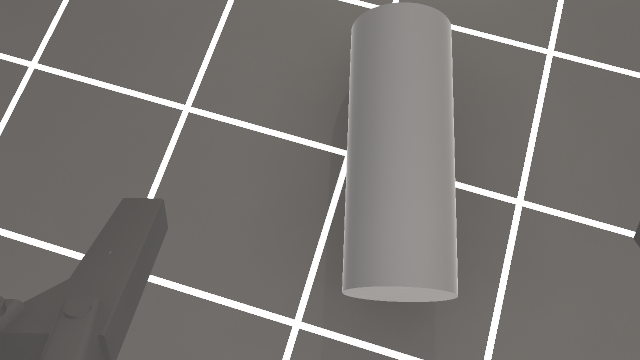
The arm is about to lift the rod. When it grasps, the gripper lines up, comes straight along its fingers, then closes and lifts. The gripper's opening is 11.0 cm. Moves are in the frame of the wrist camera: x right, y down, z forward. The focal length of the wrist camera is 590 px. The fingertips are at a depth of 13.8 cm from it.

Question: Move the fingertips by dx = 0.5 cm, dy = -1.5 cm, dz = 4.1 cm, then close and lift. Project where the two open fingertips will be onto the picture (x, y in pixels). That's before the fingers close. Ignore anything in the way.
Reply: [216, 156] and [581, 164]

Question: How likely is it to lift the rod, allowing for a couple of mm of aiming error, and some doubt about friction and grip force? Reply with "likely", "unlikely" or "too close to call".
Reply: too close to call
